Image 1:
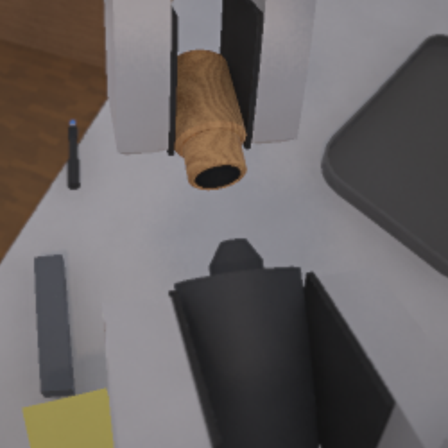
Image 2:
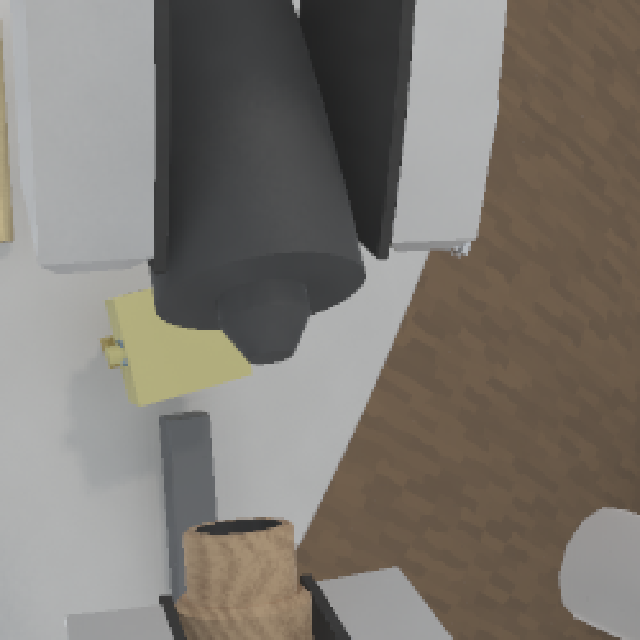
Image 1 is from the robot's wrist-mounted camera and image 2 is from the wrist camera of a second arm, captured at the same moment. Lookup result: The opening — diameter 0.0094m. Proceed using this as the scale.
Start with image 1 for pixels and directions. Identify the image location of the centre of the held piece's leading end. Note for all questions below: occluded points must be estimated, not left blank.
(233, 241)
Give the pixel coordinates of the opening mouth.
(217, 177)
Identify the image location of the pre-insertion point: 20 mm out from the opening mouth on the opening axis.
(237, 272)
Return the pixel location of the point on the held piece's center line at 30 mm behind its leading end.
(250, 418)
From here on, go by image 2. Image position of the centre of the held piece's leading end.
(271, 357)
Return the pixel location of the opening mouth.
(238, 526)
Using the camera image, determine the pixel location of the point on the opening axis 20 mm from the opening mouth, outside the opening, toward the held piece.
(222, 339)
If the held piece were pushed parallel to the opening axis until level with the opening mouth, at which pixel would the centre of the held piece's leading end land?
(285, 535)
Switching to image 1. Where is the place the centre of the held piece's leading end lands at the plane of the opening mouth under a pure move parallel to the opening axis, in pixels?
(215, 154)
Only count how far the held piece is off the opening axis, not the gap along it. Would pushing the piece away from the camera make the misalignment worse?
No
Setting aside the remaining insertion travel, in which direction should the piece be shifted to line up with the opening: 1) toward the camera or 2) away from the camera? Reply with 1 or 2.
2
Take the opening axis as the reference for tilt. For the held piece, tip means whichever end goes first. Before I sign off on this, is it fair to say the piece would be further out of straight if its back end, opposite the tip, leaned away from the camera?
Yes
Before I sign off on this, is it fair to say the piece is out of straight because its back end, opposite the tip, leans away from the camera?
Yes
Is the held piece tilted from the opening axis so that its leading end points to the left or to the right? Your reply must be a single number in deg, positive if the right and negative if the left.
4
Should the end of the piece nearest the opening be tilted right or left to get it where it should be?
left
